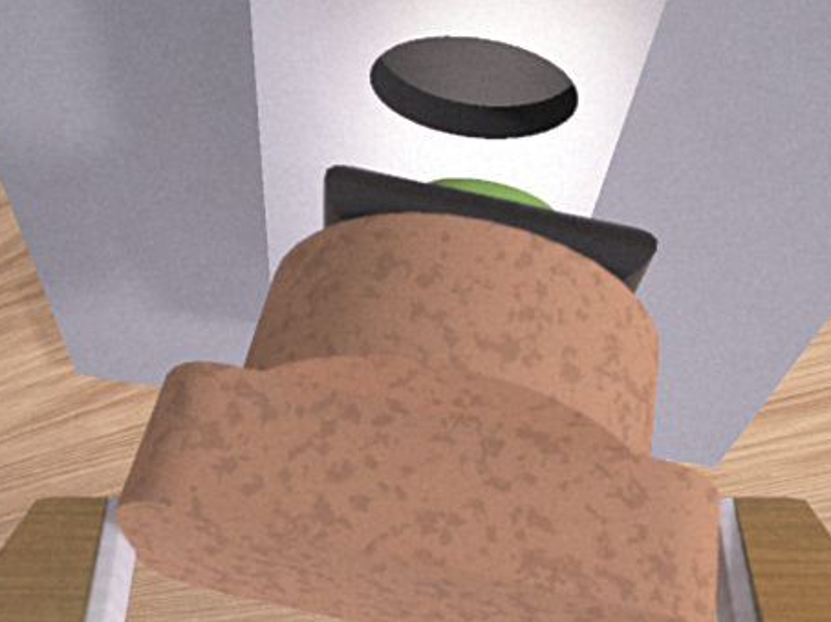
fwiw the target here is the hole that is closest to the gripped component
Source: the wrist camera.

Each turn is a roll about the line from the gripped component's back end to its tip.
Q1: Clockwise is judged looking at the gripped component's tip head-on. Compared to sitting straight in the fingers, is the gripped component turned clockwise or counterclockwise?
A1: Counterclockwise
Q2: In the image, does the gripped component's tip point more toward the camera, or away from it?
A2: Away
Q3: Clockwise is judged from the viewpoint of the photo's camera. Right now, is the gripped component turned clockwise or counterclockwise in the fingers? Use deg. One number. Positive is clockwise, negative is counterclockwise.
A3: 6
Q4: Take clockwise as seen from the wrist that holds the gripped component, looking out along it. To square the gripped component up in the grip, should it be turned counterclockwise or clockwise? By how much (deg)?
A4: 6° counterclockwise
